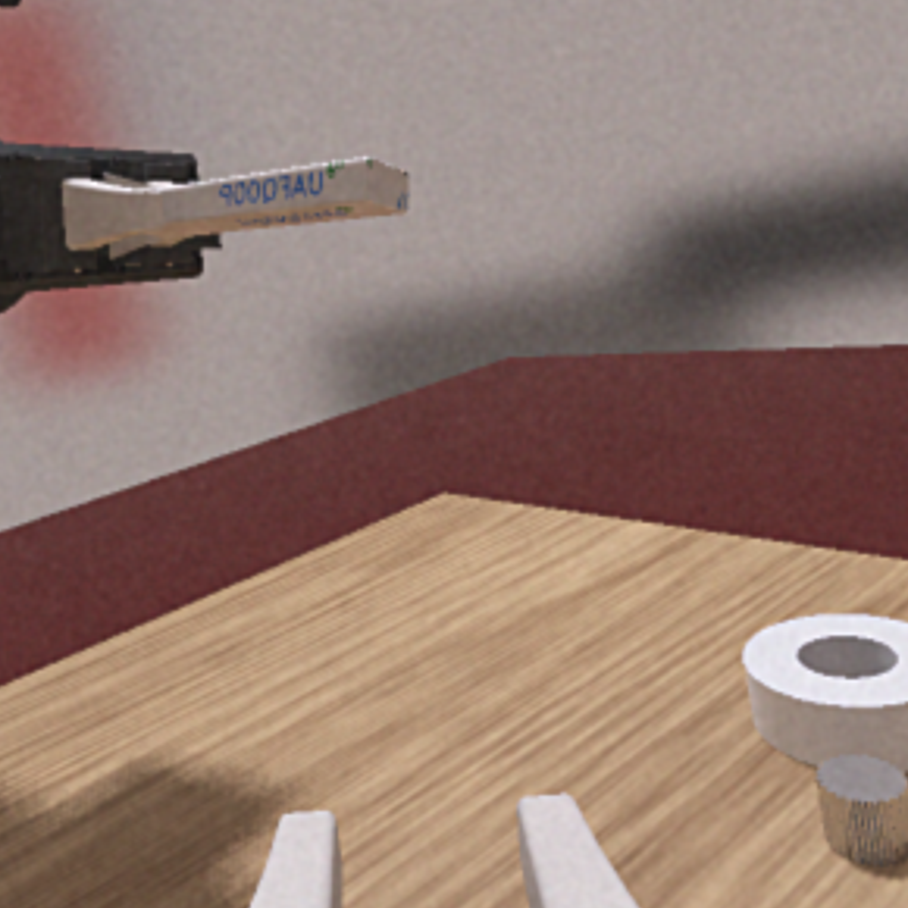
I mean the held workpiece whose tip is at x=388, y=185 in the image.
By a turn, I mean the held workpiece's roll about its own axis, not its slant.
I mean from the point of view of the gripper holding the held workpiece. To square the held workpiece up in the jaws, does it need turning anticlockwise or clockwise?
clockwise
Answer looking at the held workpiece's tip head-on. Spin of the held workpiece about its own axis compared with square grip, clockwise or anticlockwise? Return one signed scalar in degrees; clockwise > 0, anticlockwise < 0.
+11
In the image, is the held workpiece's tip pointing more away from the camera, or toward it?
toward
